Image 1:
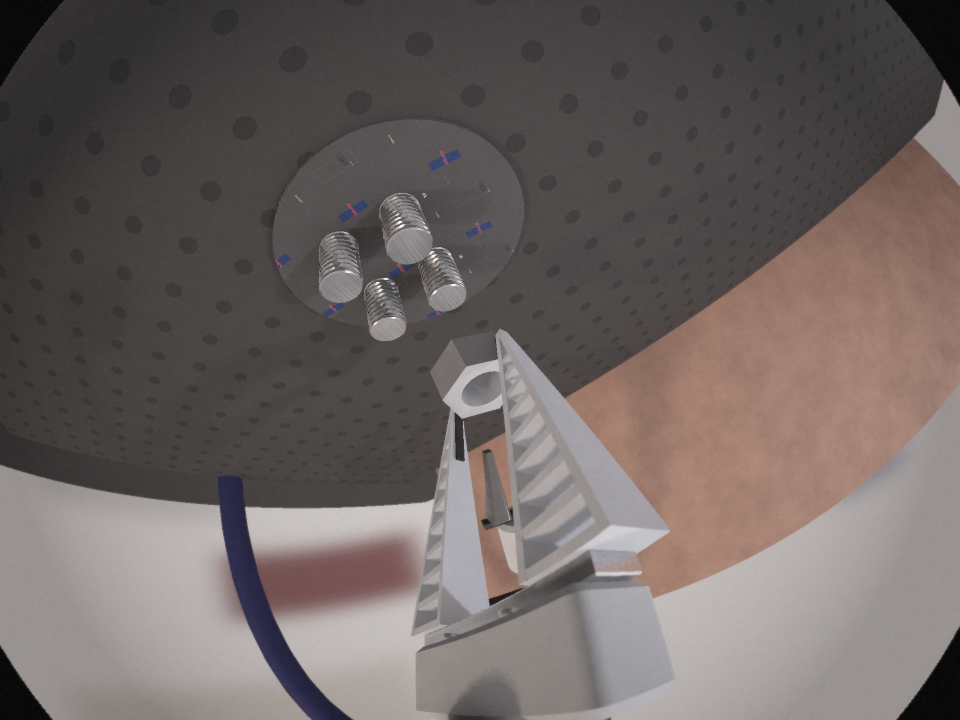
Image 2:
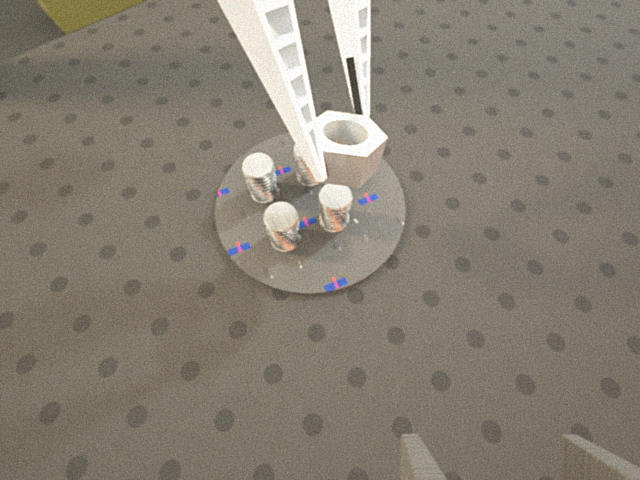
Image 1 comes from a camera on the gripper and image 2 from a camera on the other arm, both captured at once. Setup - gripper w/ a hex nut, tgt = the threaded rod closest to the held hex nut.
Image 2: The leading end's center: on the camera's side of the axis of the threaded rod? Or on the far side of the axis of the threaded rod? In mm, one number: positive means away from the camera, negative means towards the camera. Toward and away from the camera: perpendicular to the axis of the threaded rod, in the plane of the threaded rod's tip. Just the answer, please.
-6

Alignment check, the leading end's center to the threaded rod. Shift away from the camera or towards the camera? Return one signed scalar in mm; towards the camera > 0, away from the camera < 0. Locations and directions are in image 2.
-6

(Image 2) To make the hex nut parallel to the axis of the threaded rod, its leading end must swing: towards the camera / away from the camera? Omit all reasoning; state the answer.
away

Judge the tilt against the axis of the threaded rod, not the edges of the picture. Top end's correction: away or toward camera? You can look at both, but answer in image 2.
toward

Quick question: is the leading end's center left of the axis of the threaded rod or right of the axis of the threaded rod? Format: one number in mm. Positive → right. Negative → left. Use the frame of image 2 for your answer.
+1

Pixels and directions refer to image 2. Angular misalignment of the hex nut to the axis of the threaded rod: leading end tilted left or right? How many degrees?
3 degrees left

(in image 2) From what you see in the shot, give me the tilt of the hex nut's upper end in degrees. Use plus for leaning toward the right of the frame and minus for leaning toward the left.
3°
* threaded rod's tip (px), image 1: [448, 299]
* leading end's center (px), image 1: [469, 362]
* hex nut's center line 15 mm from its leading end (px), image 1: [480, 382]
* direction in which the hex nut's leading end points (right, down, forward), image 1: [-0.38, -0.66, 0.65]
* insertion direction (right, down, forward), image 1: [-0.30, -0.83, 0.48]
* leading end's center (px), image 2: [340, 163]
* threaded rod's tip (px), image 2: [335, 194]
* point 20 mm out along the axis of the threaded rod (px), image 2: [337, 177]
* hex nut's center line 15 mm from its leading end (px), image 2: [344, 141]
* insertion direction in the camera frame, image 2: [0.00, 0.43, 0.90]
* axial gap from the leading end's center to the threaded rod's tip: 42 mm
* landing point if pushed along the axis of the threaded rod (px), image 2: [336, 202]
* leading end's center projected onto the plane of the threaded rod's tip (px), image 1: [449, 306]

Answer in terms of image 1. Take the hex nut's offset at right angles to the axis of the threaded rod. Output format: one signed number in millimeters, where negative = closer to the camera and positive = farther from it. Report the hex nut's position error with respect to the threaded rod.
6

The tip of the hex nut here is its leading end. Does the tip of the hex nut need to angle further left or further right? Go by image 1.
Further right
